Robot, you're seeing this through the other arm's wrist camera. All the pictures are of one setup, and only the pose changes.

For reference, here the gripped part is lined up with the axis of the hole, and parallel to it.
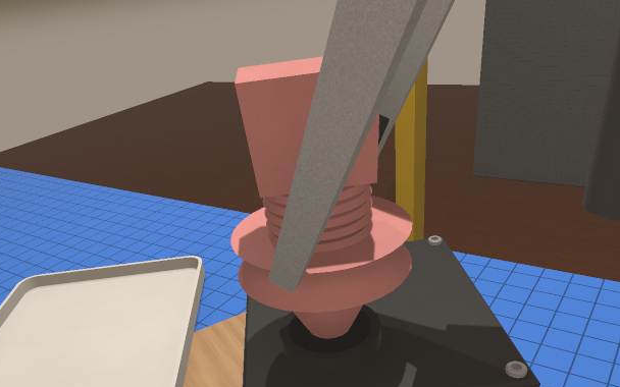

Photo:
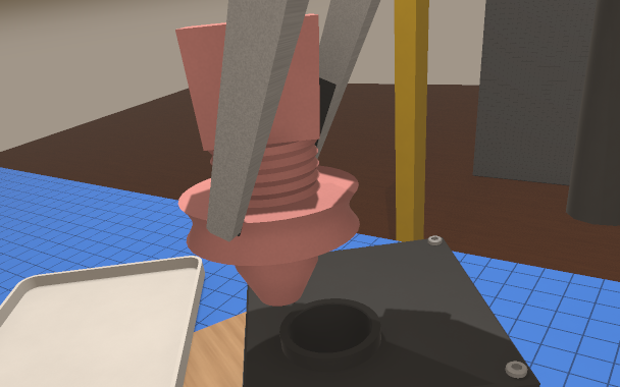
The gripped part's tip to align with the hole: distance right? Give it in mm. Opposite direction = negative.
16
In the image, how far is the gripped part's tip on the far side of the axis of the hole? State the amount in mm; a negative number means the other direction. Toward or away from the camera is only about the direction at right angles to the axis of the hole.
6
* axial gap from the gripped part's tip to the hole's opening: 12 mm

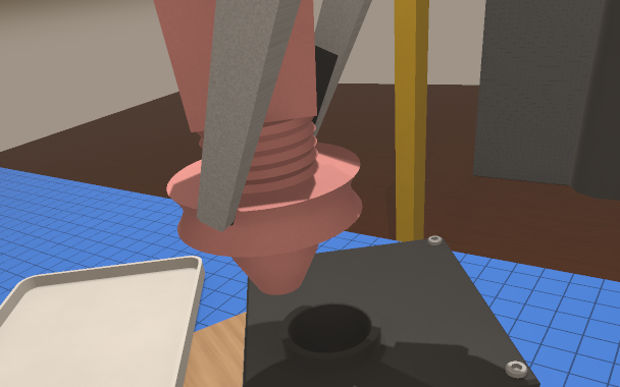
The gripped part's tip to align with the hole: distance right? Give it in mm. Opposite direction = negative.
15
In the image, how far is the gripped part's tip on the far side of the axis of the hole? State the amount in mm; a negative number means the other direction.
0
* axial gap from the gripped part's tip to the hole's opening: 21 mm

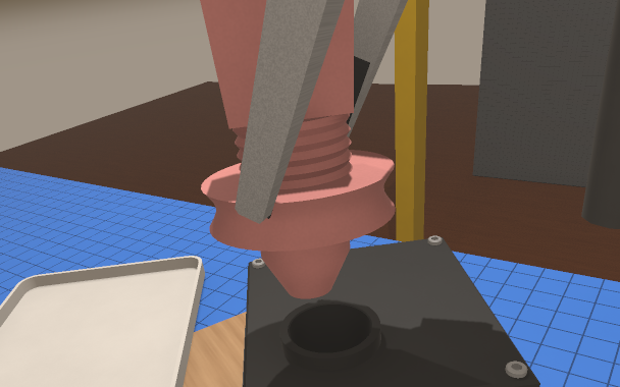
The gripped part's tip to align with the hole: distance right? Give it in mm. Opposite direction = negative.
5
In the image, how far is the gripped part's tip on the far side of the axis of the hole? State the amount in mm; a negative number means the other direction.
-4
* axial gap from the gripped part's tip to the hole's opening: 19 mm
